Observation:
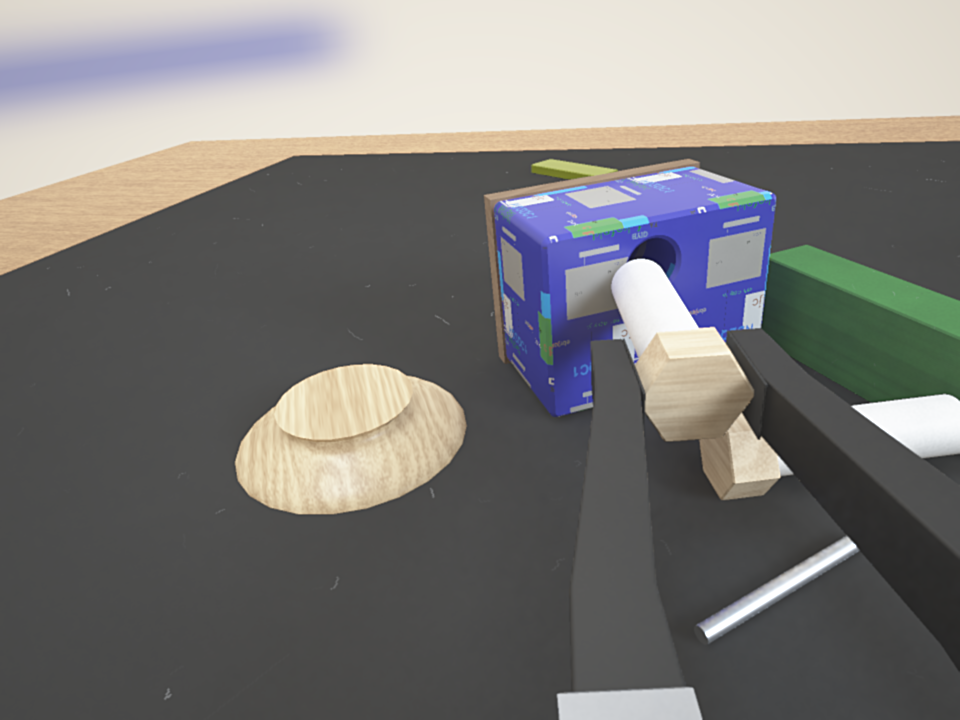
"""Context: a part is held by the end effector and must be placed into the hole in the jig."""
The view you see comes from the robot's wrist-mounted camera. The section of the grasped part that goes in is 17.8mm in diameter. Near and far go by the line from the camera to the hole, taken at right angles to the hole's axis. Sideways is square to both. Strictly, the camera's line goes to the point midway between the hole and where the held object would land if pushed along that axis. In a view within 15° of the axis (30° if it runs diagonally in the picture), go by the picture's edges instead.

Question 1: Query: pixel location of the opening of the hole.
[653, 266]

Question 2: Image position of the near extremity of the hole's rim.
[634, 253]

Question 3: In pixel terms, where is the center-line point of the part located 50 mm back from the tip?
[674, 356]

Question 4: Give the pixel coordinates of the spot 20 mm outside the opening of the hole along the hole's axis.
[686, 286]

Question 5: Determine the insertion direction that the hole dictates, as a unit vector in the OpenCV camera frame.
[-0.30, -0.43, 0.85]

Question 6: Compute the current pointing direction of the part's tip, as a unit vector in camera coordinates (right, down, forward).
[0.01, -0.47, 0.88]

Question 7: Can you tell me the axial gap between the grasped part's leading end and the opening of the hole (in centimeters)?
0.29 cm

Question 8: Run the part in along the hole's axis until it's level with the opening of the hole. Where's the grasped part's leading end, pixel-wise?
[634, 281]

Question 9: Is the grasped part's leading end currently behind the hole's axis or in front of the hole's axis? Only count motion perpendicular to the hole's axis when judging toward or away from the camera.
in front

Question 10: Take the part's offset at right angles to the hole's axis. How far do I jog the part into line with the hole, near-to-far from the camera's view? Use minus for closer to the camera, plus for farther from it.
+2.9 mm

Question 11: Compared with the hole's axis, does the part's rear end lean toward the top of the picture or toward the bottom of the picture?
down

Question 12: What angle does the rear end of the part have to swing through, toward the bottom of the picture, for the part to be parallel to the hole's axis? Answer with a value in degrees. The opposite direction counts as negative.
-11

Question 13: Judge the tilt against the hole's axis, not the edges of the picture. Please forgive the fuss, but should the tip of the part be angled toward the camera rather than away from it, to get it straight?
Yes

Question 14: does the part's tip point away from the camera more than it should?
yes

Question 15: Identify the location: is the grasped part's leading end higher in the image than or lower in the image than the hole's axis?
lower

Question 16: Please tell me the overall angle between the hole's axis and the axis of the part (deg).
18°
